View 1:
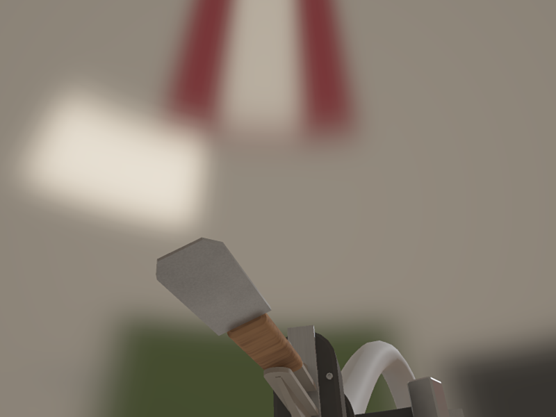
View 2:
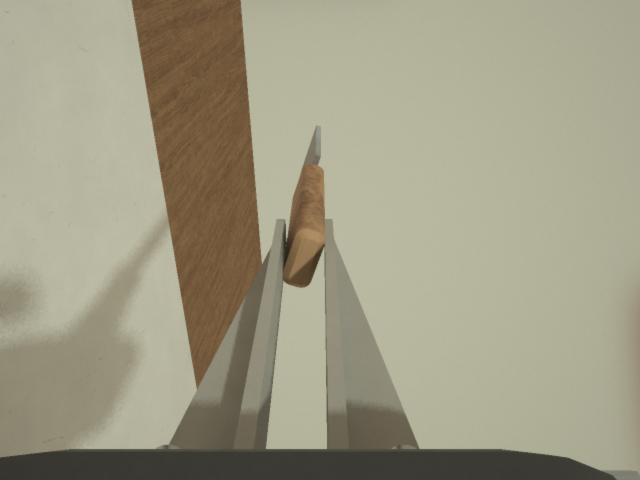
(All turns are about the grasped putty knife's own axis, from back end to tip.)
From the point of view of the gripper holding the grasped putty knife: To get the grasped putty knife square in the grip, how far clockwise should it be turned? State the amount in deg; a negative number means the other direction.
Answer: -18.6
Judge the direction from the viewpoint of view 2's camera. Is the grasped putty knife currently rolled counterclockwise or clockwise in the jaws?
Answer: Clockwise
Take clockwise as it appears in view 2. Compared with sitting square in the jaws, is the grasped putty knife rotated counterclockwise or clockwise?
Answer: Clockwise
